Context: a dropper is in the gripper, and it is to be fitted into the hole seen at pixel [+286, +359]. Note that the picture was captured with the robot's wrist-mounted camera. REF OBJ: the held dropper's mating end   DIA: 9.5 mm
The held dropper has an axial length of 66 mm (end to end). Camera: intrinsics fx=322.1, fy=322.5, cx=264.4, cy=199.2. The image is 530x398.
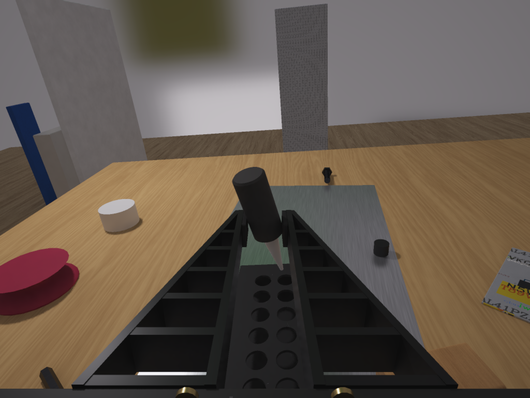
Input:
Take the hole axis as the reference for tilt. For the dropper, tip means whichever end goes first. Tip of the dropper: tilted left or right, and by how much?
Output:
Right by 11°

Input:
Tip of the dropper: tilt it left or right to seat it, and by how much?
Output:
Left by 11°

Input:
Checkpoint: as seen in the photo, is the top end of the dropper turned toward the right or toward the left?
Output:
left

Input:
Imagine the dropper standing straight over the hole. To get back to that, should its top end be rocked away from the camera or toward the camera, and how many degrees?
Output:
Away from the camera, 8 degrees.

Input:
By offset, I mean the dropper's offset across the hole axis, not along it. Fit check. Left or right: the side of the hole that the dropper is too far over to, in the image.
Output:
Right

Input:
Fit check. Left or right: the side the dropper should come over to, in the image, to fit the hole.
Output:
Left

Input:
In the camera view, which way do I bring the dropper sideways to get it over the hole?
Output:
To the left

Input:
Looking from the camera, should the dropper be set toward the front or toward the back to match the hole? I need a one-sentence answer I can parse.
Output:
It should be set toward the front.
